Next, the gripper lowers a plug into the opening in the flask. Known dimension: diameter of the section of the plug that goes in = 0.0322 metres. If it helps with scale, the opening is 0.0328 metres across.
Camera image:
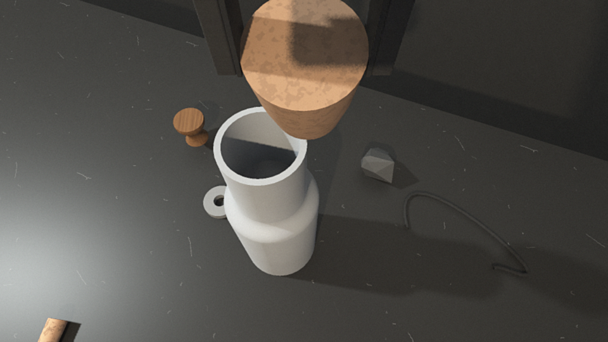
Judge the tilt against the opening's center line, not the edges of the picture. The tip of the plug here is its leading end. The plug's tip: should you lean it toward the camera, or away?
toward
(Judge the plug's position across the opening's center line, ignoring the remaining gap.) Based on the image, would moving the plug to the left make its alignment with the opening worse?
No
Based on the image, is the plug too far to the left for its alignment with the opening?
No
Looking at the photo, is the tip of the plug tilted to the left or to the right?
To the right.
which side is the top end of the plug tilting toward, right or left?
left
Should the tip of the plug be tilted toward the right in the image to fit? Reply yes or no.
no
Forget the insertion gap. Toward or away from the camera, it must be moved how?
Toward the camera
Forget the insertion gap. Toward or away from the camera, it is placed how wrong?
Too far away from the camera
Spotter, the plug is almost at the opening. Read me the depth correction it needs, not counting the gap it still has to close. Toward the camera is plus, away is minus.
+6.8 mm
